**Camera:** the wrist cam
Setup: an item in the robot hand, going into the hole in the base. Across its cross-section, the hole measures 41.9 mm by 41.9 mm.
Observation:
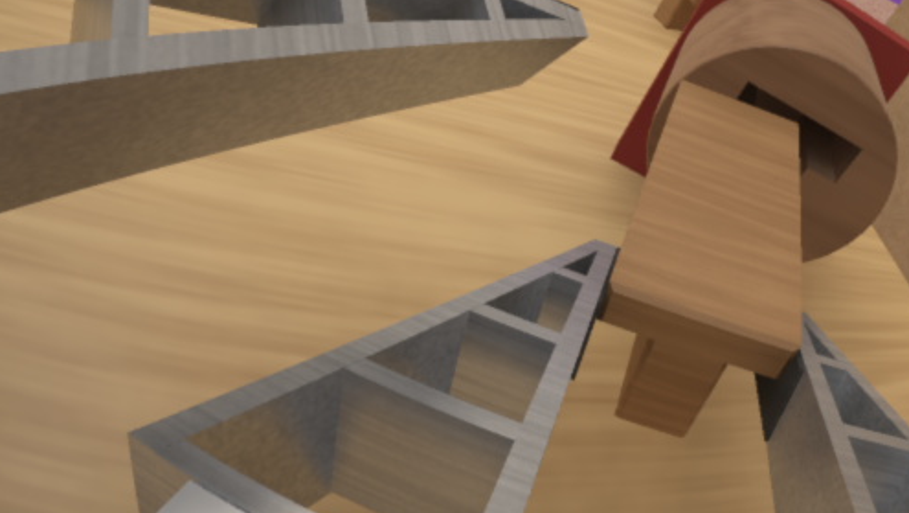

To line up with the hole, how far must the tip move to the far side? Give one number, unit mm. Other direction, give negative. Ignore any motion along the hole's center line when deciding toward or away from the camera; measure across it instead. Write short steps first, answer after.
Tip at (719, 150), hole at (770, 166)
Gap along the axis ≈ 0.2 mm
Pushed straight in, it lands at (719, 150)
Its miss has a component of 9.7 px to the near side
Scale that way ≈ 2.78 px/mm
Offset = 9.7 / 2.78 = 3.5 mm
So: 3.5

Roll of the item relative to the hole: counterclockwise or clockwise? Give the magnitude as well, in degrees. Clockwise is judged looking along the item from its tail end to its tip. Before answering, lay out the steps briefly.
Across its tip, its midline runs from (666, 131) to (771, 169)
Matched to the hole, that would run from (670, 123) to (766, 177)
So it's rolled about 10° counterclockwise
So: Counterclockwise, 10°

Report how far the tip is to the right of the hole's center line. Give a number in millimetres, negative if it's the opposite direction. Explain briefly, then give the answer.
Tip at (719, 150), hole at (770, 166)
Gap along the axis ≈ 0.2 mm
Pushed straight in, it lands at (719, 150)
Its miss has a component of 52.5 px left
Scale that way ≈ 3.18 px/mm
Offset = 52.5 / 3.18 = 16.5 mm
So: -16.5

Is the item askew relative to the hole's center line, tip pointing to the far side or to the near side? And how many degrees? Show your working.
Tip at (719, 150)
50 mm back along its center line: (701, 245)
If it were straight, that would be at (701, 245)
The difference has a component of 0.0 px to the far side
At about 3.18 px/mm, that's 0.0 / 3.18 = 0.0 mm
Its tail end leans asin(0.0 / 50) = 0° that way
So: 0°

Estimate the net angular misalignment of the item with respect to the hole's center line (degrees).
0°
